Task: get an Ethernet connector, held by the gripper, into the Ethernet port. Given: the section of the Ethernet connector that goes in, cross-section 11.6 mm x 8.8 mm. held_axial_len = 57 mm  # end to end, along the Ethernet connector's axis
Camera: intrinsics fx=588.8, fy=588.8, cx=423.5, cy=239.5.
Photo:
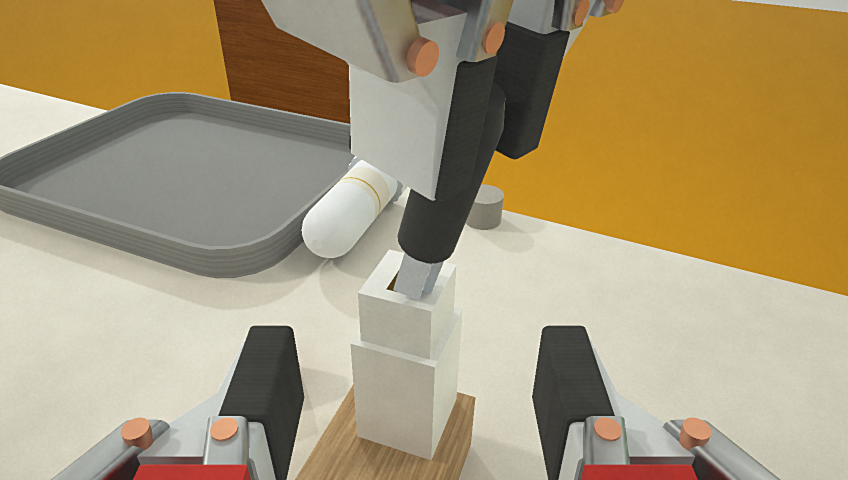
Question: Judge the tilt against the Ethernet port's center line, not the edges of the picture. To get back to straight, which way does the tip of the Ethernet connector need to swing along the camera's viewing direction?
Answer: Toward the camera

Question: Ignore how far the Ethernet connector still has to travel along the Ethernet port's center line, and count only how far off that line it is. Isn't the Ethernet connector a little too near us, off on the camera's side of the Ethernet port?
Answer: Yes

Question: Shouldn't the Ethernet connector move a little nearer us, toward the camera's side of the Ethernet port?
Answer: No

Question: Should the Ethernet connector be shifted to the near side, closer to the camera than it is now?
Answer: No

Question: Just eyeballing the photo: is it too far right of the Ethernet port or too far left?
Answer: It's too far right.

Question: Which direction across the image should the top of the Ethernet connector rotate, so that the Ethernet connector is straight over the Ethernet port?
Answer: Left
